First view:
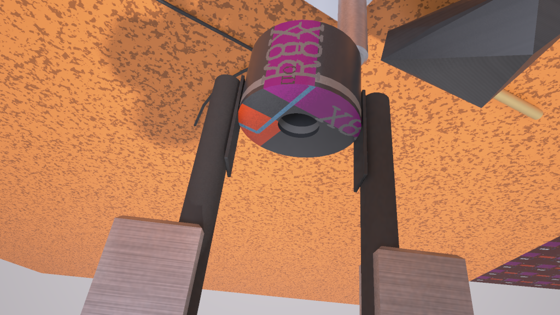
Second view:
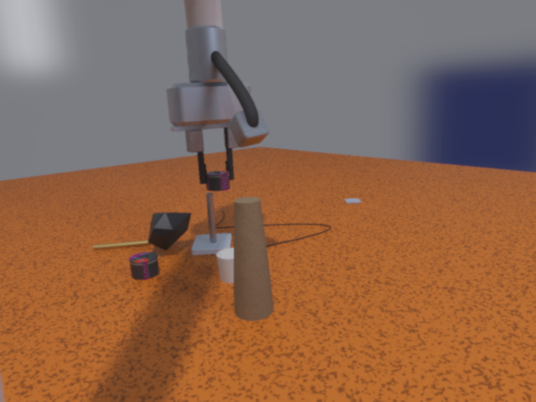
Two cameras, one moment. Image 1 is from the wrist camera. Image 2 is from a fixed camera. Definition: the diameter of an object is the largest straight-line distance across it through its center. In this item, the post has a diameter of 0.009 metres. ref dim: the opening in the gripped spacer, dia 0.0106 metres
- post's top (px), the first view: (352, 59)
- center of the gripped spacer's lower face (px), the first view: (305, 65)
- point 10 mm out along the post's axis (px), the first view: (352, 86)
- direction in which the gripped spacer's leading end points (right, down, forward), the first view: [0.12, -0.86, 0.50]
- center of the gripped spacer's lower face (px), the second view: (218, 188)
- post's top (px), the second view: (209, 193)
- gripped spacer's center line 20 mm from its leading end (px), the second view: (217, 173)
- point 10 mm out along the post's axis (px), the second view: (208, 185)
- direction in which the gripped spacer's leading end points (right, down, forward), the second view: [0.03, 0.97, 0.24]
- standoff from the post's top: 3.6 mm
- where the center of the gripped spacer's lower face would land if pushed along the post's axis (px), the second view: (218, 191)
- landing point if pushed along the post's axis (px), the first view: (306, 56)
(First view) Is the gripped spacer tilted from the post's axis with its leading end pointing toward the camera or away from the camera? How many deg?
0 degrees
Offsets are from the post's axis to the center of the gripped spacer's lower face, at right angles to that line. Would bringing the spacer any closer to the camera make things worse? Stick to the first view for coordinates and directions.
Yes
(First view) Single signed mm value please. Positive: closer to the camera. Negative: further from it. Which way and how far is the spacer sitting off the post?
1.2
